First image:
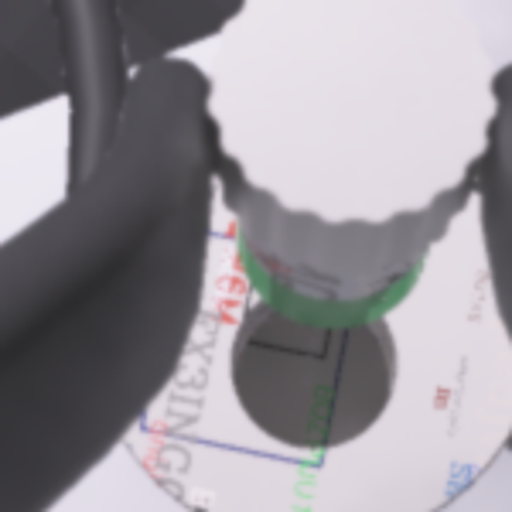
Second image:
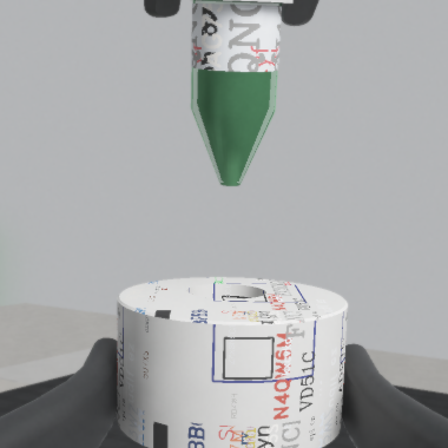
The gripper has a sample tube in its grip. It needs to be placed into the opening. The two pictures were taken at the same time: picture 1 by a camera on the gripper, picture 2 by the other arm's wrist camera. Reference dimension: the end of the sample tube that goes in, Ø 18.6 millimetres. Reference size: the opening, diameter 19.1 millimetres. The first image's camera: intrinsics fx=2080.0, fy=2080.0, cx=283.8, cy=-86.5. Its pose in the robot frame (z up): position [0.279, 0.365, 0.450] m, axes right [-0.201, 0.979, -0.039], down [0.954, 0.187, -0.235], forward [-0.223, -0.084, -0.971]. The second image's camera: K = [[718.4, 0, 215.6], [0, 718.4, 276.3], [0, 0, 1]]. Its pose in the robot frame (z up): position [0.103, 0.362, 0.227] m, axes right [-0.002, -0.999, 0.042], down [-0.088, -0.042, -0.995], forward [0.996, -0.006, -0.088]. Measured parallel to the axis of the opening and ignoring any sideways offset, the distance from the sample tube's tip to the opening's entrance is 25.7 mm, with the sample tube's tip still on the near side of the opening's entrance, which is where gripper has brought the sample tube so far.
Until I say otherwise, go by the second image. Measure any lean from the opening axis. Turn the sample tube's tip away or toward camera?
toward

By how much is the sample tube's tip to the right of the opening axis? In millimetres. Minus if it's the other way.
0.1

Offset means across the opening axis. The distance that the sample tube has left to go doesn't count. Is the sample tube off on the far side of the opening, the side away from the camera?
No

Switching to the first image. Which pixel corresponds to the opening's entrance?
x=313, y=363

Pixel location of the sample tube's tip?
x=325, y=289

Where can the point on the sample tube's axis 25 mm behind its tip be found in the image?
x=336, y=203

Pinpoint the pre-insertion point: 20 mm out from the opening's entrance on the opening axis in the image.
x=315, y=343

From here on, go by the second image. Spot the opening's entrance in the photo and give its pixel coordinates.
x=226, y=291

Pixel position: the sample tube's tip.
x=230, y=184

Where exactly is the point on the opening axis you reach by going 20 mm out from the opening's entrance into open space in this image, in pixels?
x=228, y=207

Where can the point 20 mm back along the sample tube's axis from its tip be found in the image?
x=233, y=93

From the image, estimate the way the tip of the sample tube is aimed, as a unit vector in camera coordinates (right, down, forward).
[-0.03, 0.94, 0.35]

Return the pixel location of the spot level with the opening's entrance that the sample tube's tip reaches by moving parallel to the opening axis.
x=227, y=295

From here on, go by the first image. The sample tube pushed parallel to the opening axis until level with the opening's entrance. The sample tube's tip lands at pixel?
x=322, y=319
